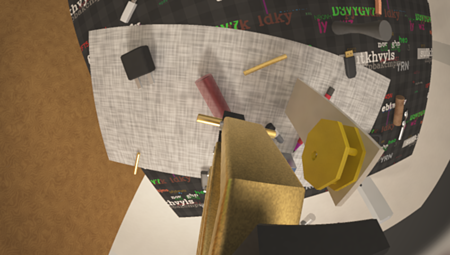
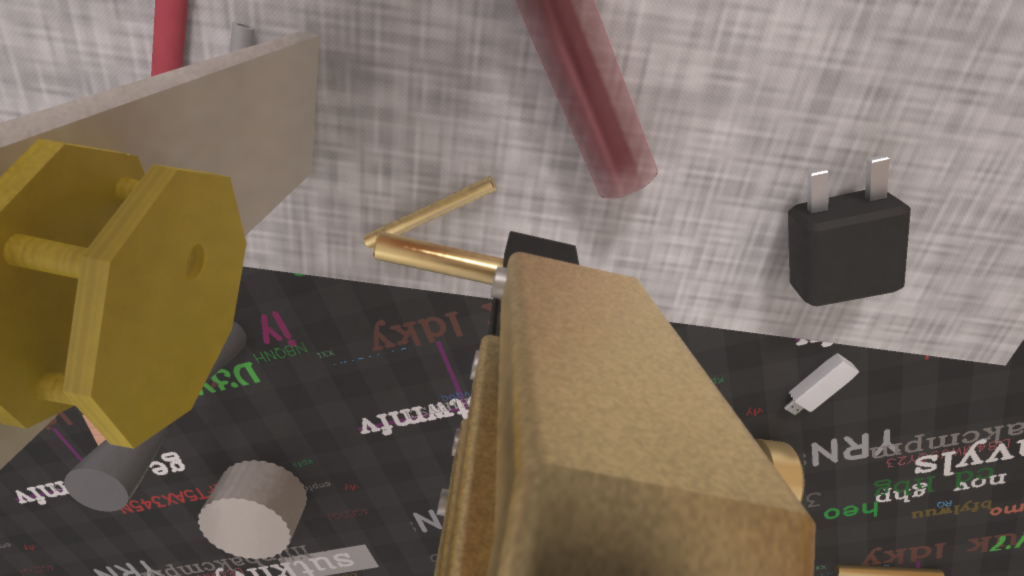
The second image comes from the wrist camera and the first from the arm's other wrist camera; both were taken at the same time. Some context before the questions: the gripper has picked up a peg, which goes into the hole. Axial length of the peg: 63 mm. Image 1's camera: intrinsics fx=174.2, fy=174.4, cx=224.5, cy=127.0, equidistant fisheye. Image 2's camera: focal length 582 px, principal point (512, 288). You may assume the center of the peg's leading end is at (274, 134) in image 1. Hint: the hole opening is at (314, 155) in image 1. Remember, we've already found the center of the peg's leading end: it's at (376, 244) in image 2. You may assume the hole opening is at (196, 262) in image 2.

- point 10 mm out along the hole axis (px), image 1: (303, 153)
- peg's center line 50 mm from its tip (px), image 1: (214, 121)
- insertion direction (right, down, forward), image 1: [0.97, 0.21, 0.08]
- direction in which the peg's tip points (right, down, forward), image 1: [0.97, 0.21, 0.08]
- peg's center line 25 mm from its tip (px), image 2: (483, 268)
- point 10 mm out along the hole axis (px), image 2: (249, 273)
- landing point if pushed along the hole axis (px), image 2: (244, 215)
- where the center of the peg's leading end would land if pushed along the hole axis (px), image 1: (304, 141)

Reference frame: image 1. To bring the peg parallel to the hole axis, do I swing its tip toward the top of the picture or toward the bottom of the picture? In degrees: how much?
0°

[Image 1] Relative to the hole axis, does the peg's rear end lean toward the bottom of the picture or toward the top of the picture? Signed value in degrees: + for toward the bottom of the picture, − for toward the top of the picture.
0

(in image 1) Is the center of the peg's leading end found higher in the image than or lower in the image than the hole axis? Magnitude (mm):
higher, 9.7 mm

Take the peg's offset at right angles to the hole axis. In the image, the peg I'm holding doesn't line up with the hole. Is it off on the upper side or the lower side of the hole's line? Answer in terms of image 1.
upper

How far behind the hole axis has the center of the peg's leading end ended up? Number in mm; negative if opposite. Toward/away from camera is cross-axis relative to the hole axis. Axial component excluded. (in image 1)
18.8

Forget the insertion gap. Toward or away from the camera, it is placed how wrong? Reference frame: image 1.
Too far away from the camera
